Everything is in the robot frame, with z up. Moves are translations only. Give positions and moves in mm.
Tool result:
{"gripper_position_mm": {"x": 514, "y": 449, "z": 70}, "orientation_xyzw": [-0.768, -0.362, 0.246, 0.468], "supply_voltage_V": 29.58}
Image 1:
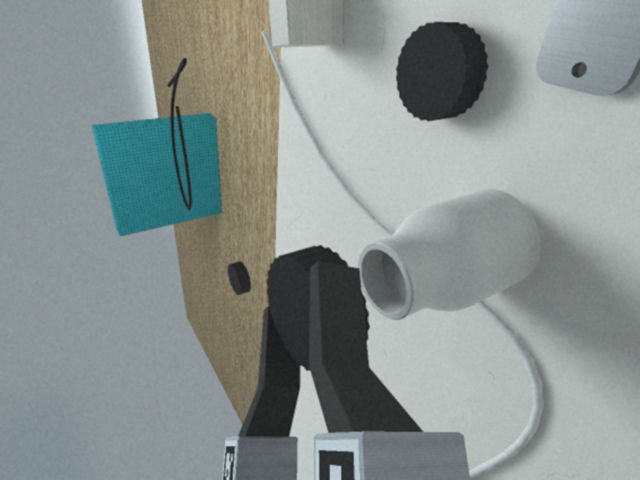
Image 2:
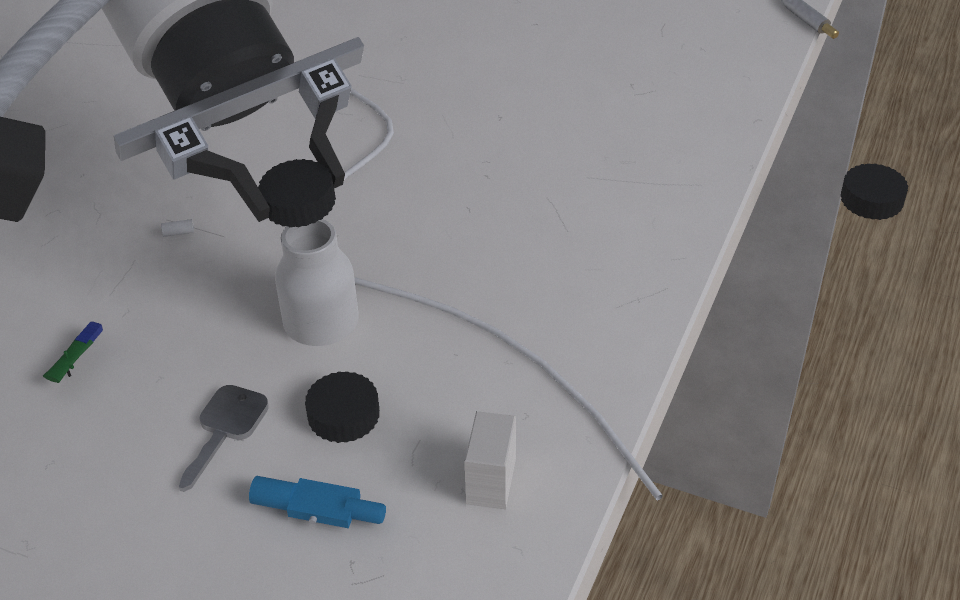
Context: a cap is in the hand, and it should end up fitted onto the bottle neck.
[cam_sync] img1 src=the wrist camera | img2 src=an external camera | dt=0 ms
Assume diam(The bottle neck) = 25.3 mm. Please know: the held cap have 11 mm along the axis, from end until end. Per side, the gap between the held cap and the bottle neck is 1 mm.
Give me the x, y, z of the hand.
{"x": 514, "y": 449, "z": 70}

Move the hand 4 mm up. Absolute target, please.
{"x": 514, "y": 449, "z": 74}
